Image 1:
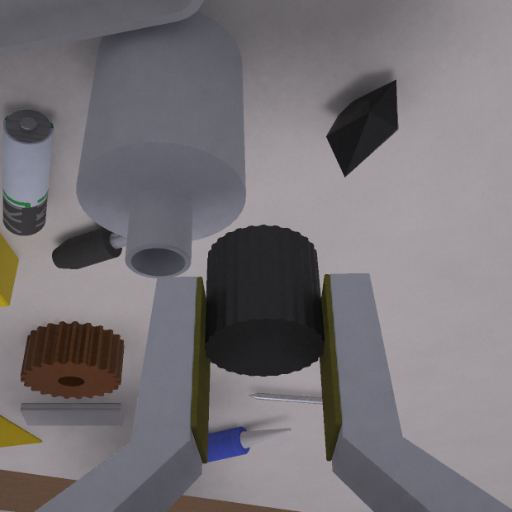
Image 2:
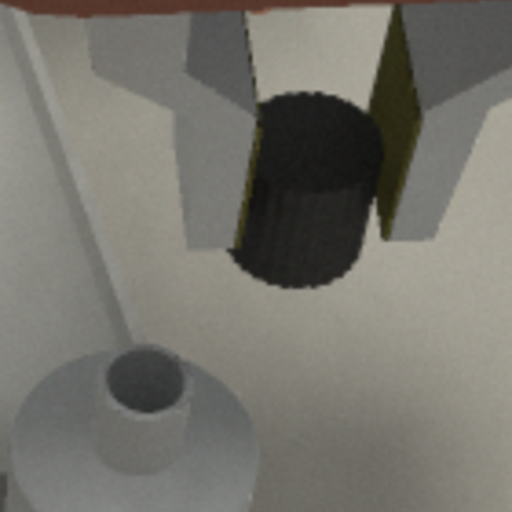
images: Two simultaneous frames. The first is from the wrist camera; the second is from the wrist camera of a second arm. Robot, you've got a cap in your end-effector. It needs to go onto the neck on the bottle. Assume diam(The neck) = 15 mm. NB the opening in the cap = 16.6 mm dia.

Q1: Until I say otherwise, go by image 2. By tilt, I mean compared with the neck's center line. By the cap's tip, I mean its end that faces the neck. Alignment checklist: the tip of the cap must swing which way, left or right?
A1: left
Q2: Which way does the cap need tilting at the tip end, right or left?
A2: Left
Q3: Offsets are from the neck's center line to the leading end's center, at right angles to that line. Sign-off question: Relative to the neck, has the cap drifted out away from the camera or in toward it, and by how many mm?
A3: Out away from the camera, 23.7 mm
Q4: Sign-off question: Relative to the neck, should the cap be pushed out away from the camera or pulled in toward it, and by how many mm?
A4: In toward the camera, 23.7 mm
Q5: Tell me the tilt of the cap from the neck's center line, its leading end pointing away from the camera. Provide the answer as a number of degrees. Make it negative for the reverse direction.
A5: -3
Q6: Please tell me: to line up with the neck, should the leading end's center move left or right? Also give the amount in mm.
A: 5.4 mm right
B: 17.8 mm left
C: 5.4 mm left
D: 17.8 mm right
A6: B
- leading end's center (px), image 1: (262, 258)
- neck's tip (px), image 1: (158, 262)
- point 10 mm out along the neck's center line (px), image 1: (155, 301)
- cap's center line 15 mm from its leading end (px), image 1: (264, 326)
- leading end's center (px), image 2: (292, 238)
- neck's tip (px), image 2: (145, 380)
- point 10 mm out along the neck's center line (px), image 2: (152, 340)
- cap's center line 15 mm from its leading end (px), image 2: (306, 165)
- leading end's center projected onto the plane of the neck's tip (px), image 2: (281, 284)
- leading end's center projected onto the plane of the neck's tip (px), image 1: (260, 212)
